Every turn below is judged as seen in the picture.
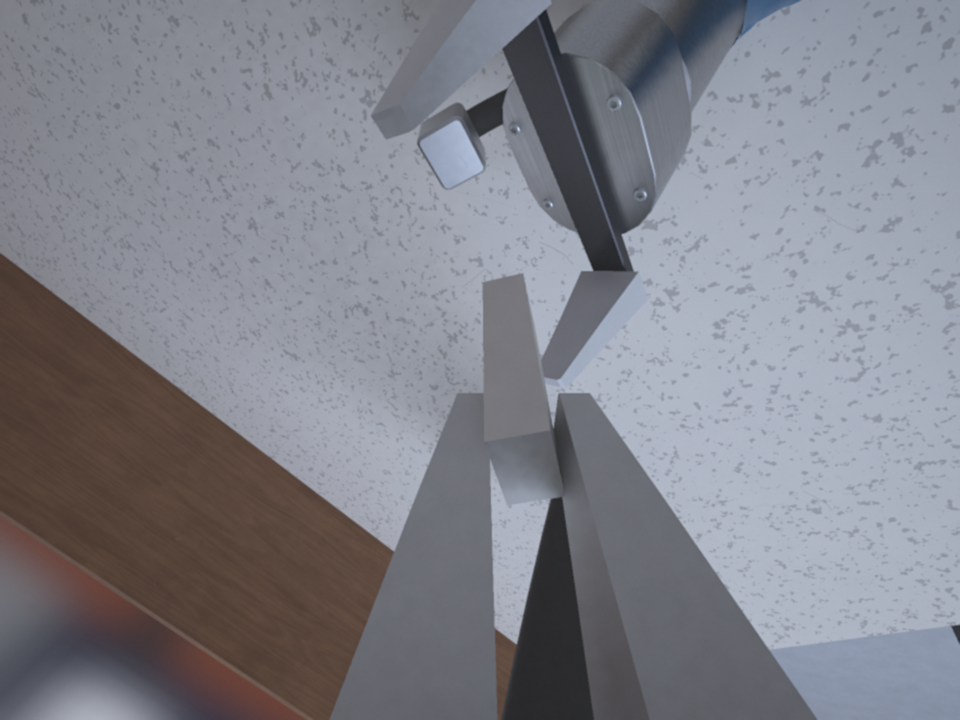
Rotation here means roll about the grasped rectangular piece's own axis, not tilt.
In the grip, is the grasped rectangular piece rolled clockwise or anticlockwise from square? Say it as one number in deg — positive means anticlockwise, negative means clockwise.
14
